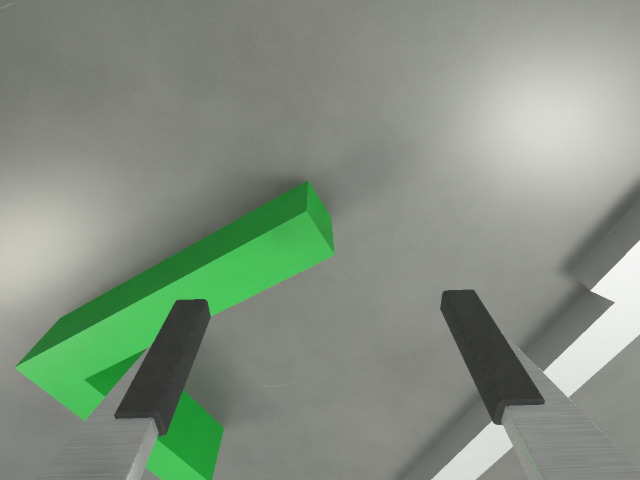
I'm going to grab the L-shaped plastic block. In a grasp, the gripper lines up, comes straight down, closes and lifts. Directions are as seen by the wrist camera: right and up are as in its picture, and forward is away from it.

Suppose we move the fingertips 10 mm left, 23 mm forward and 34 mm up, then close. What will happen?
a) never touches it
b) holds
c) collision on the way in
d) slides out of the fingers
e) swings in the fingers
d
